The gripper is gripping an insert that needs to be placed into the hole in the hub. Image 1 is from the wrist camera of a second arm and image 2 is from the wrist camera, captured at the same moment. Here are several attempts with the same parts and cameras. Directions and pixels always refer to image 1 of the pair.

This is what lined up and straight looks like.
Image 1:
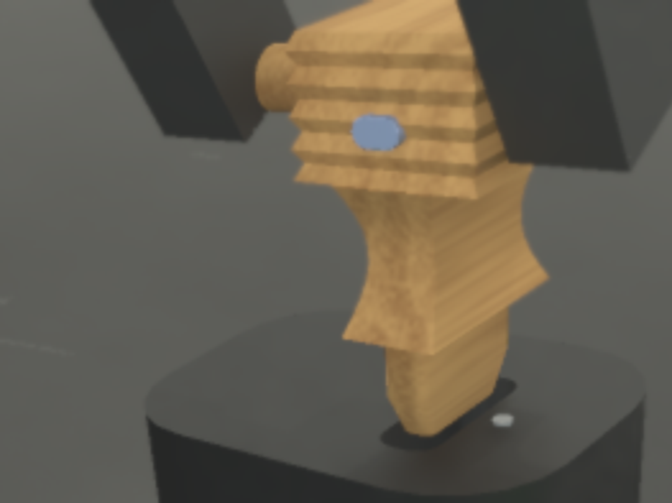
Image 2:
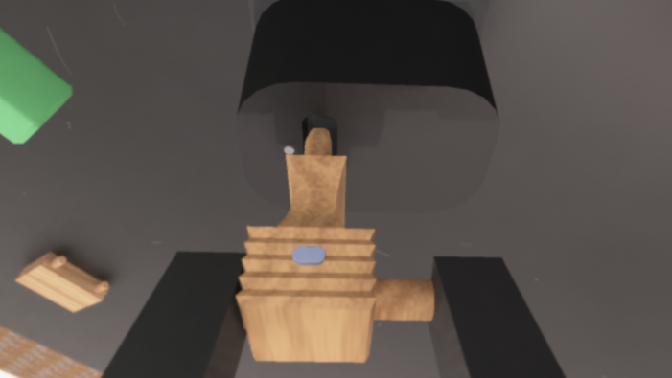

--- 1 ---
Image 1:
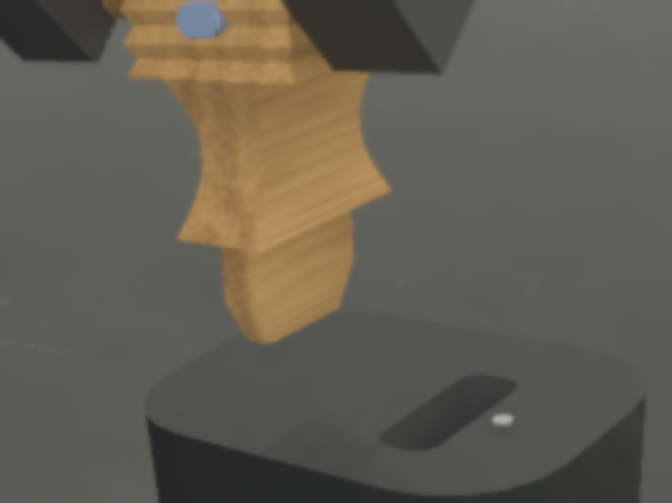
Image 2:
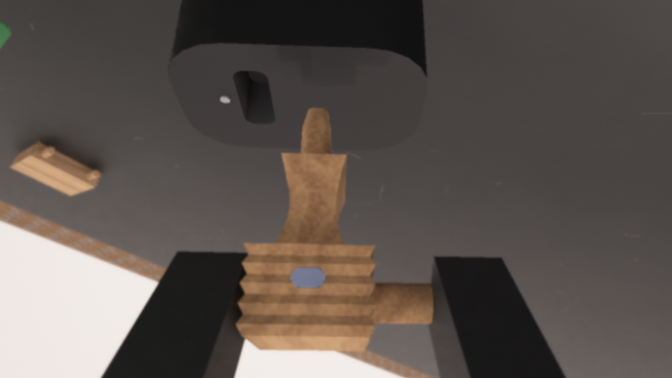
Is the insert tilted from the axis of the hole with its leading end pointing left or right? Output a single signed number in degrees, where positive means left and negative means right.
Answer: 1
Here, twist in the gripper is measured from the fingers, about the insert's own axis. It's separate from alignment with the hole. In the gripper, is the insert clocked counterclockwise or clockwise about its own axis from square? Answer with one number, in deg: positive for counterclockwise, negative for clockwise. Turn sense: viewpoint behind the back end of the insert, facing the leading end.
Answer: 0
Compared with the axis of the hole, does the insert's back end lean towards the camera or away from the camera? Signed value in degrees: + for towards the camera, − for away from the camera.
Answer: -2

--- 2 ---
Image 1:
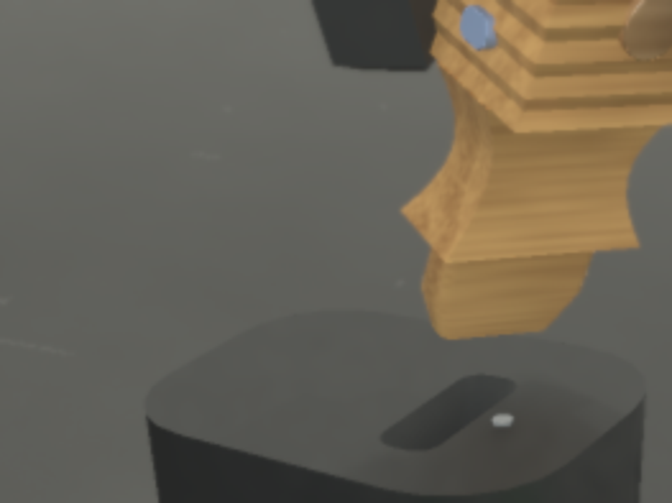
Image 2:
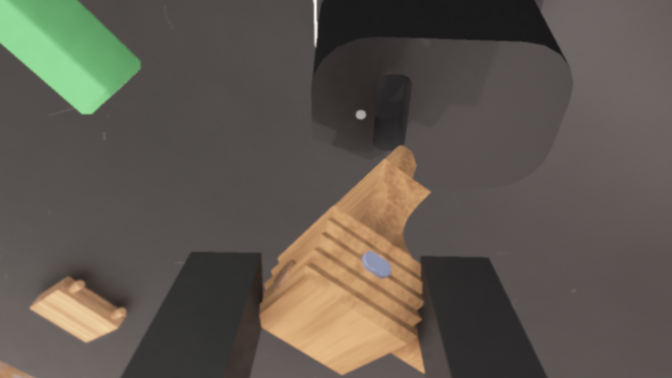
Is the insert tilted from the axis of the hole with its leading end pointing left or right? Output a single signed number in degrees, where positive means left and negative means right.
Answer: 15
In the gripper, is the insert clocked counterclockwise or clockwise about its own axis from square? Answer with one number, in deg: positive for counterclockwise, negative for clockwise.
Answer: -31
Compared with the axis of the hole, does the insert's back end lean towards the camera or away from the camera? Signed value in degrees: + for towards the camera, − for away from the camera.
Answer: 9

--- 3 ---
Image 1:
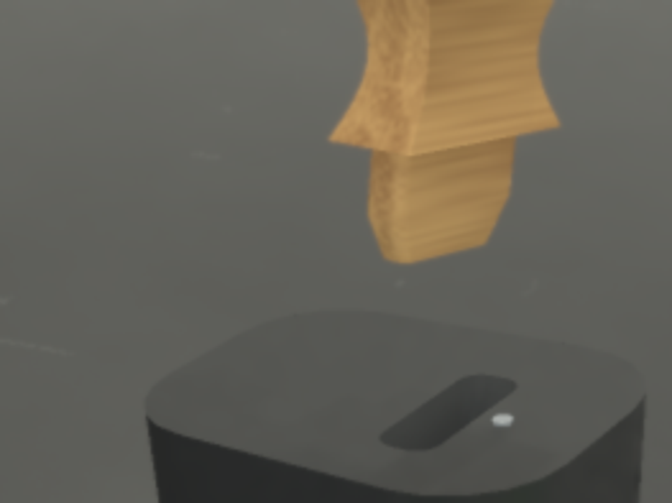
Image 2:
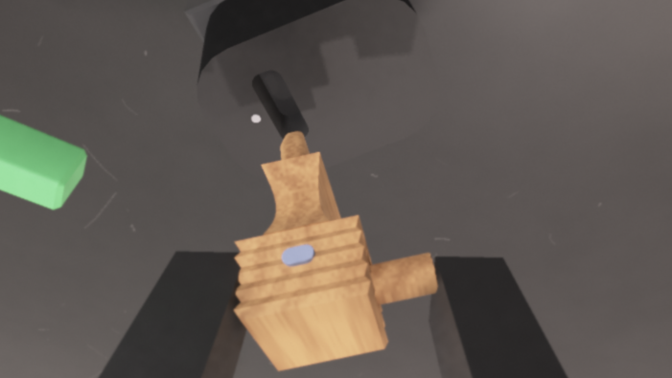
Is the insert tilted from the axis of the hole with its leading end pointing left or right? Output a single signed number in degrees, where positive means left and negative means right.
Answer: 7
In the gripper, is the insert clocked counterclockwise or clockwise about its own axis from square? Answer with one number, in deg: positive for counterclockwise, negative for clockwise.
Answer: 12
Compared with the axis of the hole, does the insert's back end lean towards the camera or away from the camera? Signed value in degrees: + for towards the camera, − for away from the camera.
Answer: -5

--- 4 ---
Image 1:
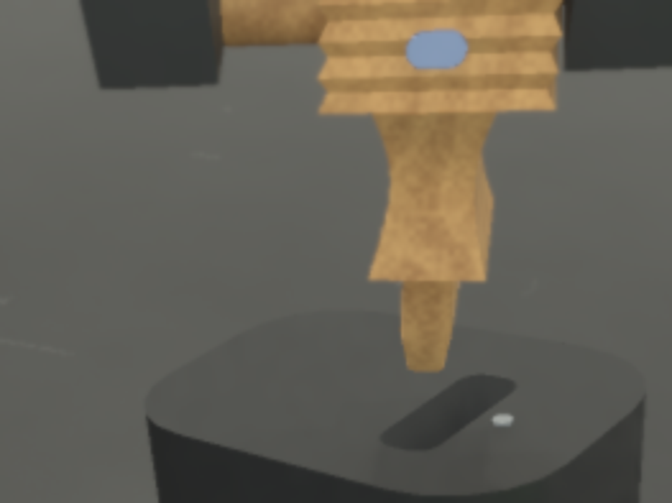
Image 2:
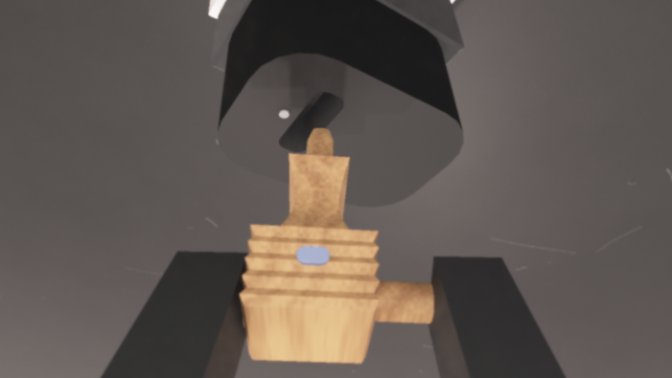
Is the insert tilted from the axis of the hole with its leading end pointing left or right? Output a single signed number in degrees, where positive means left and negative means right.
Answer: 4
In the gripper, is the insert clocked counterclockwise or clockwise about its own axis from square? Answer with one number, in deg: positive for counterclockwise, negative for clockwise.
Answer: -3
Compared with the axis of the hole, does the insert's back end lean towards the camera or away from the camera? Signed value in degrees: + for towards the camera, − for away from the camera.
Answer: 2

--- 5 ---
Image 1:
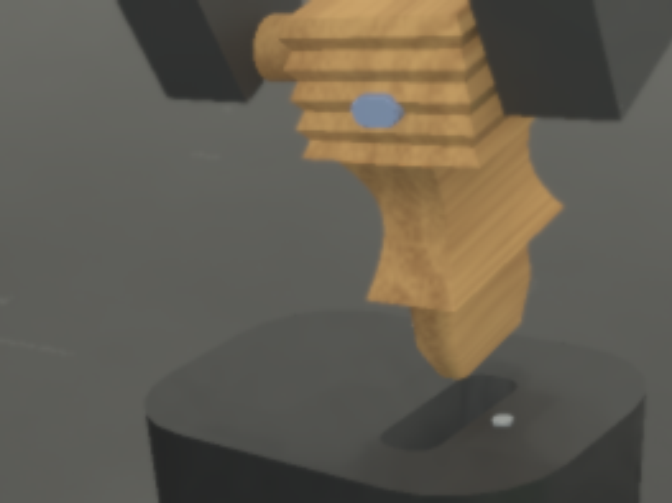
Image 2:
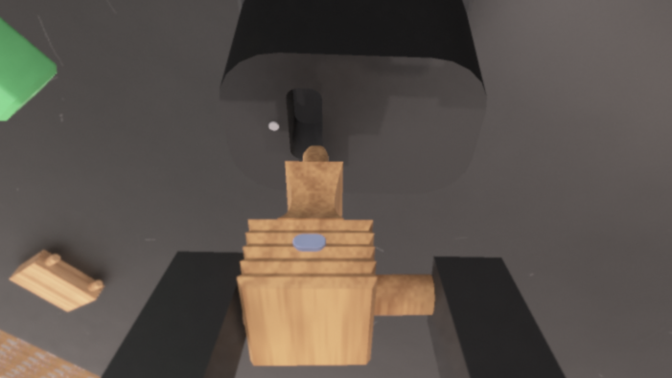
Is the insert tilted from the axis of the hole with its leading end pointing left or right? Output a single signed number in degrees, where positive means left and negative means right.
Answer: -7
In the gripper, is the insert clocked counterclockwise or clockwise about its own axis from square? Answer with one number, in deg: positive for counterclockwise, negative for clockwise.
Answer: 0
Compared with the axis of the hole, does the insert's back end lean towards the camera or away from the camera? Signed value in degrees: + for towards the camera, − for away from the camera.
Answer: 8
